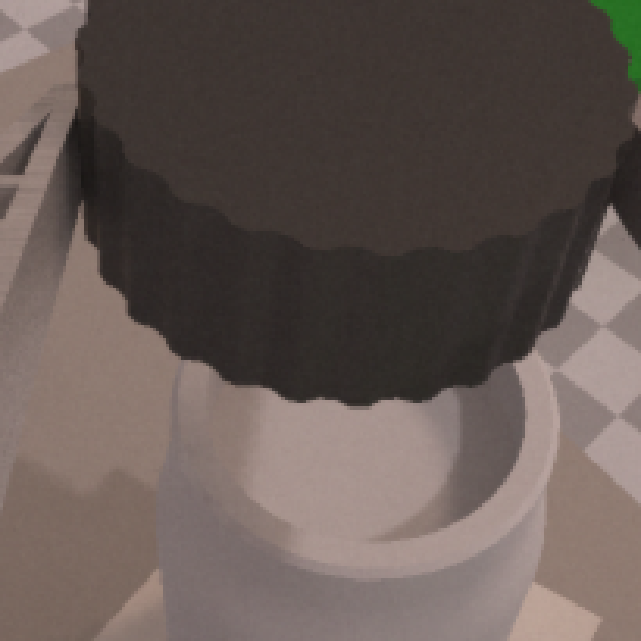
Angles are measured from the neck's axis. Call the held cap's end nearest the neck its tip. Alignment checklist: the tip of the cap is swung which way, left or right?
left
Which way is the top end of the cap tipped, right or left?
It's tipped right.
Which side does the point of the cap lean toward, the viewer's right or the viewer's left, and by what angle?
The viewer's left, 3°
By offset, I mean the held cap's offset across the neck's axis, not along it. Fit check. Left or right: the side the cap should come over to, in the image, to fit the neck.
Right
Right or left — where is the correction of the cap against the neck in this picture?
Right
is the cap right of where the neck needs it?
no
